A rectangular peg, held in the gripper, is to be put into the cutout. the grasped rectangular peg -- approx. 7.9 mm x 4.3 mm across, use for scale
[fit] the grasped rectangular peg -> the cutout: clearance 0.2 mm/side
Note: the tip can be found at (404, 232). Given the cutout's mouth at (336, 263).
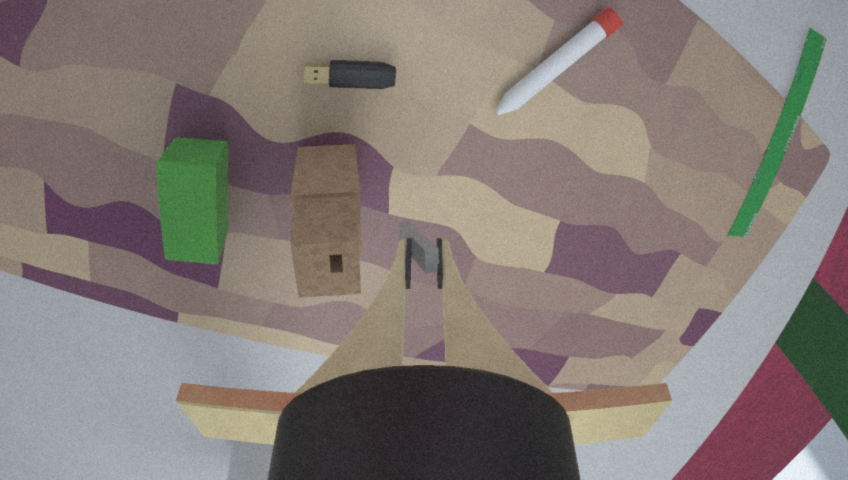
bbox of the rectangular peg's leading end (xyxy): [398, 220, 411, 243]
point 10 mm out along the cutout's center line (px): (336, 280)
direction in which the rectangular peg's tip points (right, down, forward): [-0.32, -0.32, 0.89]
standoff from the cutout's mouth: 2.4 mm
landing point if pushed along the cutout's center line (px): (404, 228)
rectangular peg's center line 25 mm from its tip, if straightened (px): (415, 275)
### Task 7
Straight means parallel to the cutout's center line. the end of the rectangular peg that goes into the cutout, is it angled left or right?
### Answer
left
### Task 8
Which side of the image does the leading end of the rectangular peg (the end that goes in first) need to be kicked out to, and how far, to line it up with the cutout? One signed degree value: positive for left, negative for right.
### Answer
-10°
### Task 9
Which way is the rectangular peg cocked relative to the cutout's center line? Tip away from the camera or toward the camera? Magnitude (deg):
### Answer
away, 15°
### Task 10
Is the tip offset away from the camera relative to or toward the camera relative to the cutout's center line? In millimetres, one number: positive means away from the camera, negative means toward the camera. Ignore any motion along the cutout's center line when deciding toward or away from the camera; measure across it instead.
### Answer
-12.2
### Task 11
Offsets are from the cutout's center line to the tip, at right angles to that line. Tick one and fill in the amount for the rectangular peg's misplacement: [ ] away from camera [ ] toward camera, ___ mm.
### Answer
Toward camera, 12.2 mm
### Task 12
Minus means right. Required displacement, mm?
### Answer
26.6 mm
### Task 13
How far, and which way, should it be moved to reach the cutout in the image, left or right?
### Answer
26.6 mm left
